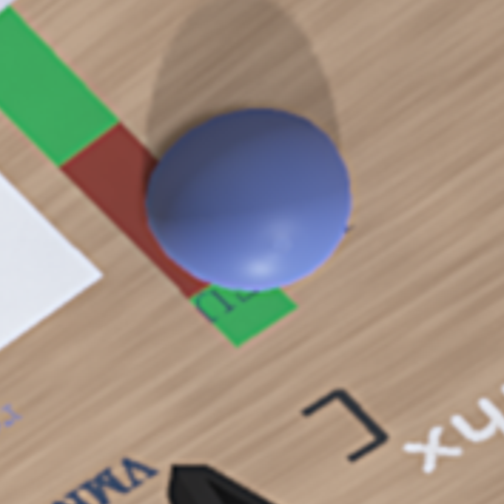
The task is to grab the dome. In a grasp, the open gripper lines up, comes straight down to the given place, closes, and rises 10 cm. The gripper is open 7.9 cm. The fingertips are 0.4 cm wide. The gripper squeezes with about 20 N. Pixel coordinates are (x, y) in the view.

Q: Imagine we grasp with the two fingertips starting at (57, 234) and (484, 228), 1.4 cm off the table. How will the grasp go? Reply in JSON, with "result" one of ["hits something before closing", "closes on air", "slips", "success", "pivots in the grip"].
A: {"result": "slips"}
